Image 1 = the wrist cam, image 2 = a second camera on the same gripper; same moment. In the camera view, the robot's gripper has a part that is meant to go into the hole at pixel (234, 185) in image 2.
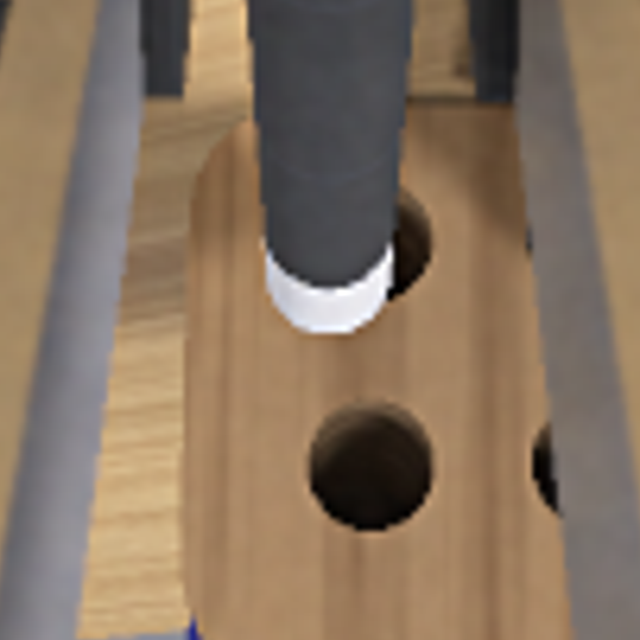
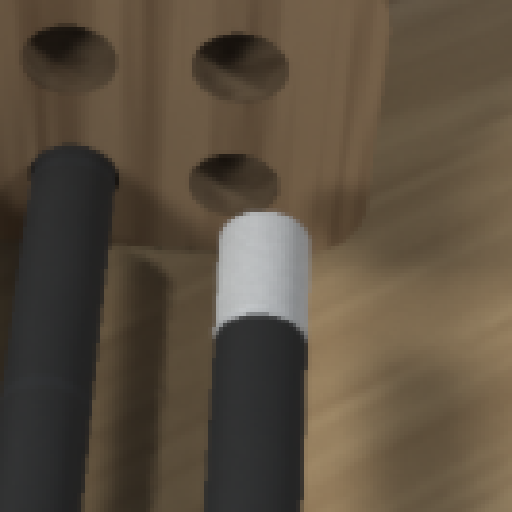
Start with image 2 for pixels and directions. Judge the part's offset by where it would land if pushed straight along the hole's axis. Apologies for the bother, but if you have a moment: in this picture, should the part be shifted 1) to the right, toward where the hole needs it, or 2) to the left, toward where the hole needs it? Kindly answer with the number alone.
2
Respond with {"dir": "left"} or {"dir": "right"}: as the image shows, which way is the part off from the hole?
{"dir": "right"}
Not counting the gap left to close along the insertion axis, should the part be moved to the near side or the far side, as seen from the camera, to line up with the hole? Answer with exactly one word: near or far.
far
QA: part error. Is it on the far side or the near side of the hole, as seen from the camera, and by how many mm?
Near side, 5.5 mm
